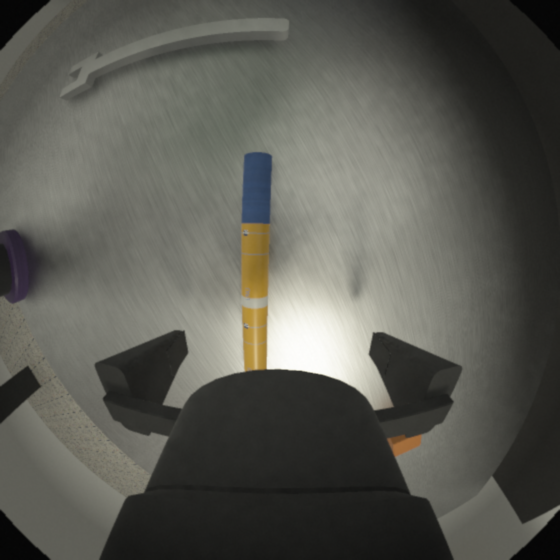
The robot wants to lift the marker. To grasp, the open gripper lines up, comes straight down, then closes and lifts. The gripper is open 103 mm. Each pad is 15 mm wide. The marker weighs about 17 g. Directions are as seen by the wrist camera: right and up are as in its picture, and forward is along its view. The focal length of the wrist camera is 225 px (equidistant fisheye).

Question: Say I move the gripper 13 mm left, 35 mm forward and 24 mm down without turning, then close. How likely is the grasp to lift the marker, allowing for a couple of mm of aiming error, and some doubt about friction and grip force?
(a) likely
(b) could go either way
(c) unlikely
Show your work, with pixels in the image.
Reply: Open fingertips: [191, 358] and [332, 362]
Their height above the table: 4 mm
Way in: clear.
The fingers overlap it by 12 mm from their tips.
Width at the pads: 15 mm
Once gripped, the pads press on it head-on.
Weight: about 17 g
Center of mass: [254, 274], 66 mm horizontally from the middle of where it's gripped
The pads can hold that.
Answer: a

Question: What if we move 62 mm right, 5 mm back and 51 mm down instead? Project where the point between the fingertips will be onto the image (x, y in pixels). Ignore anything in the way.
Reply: [379, 419]

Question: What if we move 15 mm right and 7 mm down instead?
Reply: [305, 358]

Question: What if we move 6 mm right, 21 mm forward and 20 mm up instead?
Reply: [288, 304]

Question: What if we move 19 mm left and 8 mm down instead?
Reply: [244, 359]

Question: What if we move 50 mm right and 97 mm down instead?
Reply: [349, 466]

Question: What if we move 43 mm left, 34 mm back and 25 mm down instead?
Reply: [181, 413]
